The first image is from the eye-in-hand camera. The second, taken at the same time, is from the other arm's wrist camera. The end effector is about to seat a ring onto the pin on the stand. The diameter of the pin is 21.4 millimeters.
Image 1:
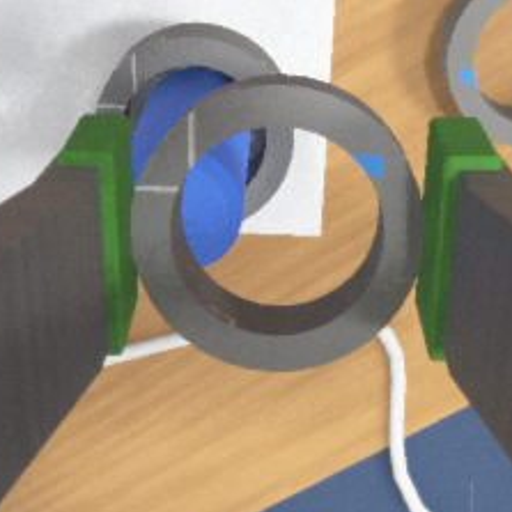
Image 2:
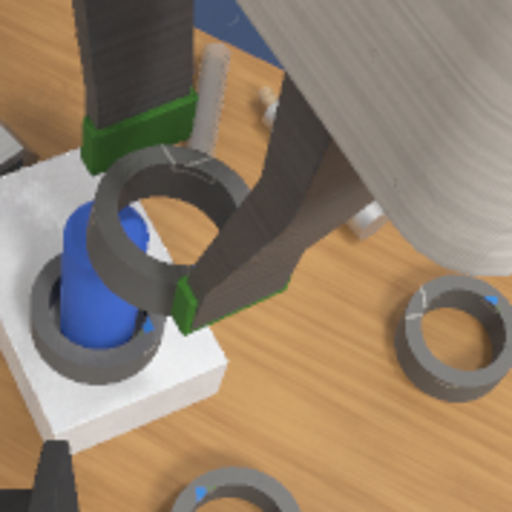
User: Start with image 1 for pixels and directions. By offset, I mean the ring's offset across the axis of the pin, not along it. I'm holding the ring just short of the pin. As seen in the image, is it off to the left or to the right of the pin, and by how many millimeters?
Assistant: To the right, 15.4 mm

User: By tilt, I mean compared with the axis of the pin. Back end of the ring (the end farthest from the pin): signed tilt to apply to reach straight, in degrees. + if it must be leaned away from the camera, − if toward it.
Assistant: 8°

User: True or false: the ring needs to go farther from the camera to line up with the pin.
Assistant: True

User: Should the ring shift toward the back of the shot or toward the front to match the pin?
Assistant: Toward the back

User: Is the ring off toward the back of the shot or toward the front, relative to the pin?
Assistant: Toward the front

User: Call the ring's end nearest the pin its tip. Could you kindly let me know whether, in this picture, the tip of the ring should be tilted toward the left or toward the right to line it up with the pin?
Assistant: The tip should be tilted toward the left.

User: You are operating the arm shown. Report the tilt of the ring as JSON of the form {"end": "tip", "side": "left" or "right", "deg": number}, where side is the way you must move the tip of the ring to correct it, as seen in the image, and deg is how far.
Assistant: {"end": "tip", "side": "left", "deg": 3}
